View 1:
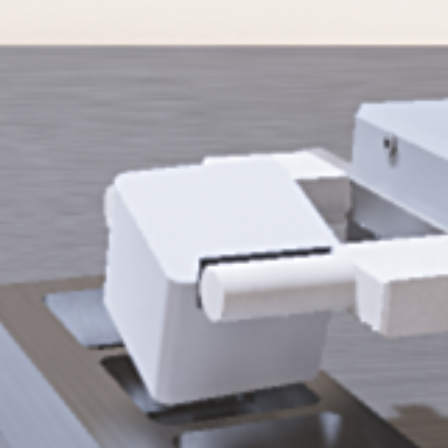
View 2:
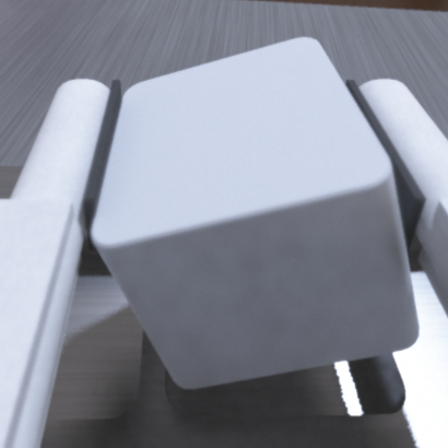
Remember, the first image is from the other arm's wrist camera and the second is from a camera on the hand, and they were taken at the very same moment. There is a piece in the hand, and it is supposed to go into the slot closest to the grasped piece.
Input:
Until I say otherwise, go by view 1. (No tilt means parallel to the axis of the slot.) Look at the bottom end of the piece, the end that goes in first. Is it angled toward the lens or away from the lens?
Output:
away

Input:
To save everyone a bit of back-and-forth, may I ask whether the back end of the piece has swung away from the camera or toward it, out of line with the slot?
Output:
Toward

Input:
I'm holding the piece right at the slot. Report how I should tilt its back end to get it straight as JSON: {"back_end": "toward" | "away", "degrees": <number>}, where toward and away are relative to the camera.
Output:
{"back_end": "away", "degrees": 17.9}

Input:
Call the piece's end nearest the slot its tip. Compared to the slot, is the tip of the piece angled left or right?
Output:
Left.

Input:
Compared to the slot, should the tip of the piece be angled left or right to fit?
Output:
Right.

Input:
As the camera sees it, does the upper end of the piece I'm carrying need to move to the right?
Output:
No
